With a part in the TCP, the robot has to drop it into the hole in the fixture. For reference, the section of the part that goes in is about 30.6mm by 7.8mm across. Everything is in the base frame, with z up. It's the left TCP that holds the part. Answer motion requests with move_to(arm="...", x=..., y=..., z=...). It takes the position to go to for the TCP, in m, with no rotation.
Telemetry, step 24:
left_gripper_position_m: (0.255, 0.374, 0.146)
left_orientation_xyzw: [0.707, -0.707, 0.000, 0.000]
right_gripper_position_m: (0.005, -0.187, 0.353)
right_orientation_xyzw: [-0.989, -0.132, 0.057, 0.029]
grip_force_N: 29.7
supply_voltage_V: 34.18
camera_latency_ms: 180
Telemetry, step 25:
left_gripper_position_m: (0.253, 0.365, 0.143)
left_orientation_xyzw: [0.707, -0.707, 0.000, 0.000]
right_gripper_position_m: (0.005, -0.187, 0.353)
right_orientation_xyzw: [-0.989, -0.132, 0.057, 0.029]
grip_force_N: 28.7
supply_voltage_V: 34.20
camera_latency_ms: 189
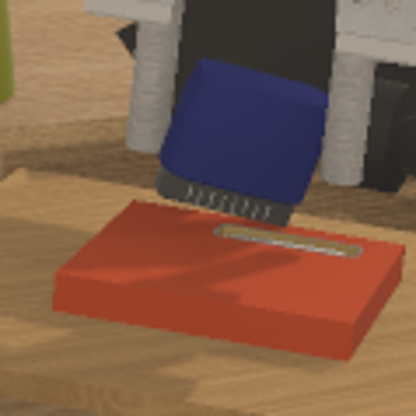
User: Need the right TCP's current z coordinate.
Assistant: 0.353

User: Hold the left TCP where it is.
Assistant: move_to(arm="left", x=0.253, y=0.365, z=0.143)
